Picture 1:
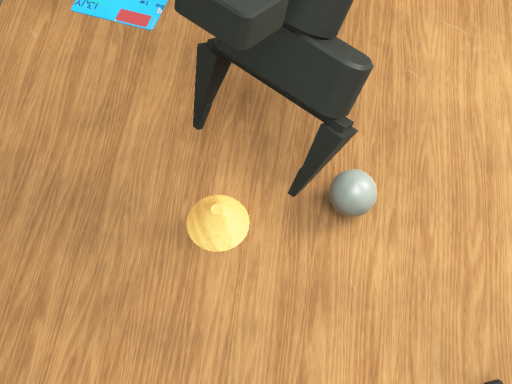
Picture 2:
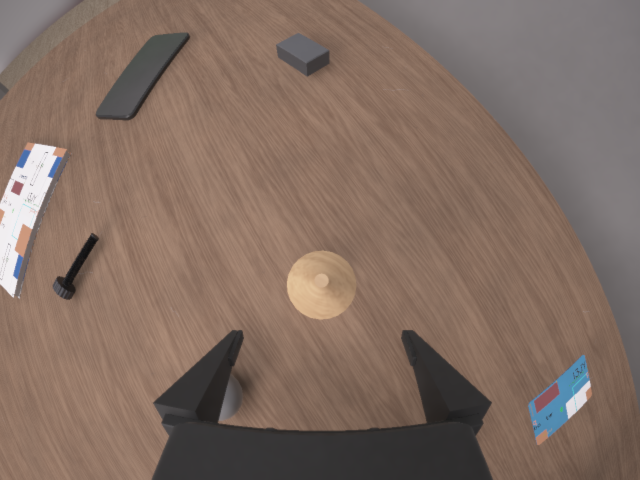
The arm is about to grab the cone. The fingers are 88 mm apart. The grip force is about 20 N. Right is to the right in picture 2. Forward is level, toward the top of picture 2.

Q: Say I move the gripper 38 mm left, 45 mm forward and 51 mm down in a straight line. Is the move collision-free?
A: No
